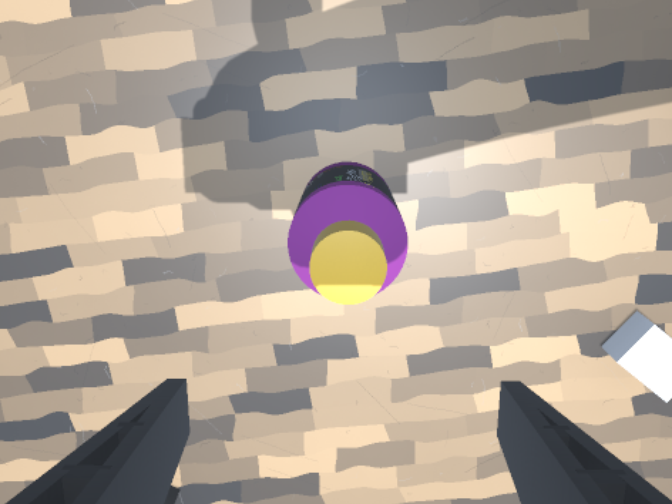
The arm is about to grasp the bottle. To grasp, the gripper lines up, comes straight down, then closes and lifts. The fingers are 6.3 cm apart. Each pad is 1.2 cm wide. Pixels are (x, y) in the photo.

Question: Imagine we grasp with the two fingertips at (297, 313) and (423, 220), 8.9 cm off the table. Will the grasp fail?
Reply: No.
